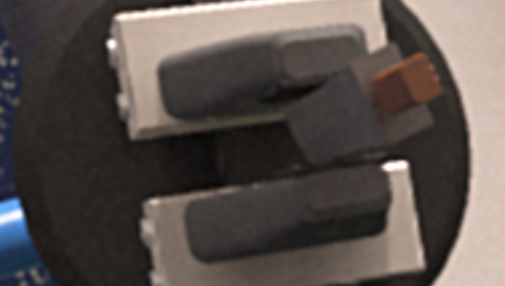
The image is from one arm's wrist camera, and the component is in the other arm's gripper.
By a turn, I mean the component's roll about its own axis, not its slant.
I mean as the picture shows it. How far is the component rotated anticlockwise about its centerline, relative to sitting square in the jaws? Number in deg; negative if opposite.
18

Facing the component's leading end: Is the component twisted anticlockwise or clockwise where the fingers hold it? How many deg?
anticlockwise, 18 degrees
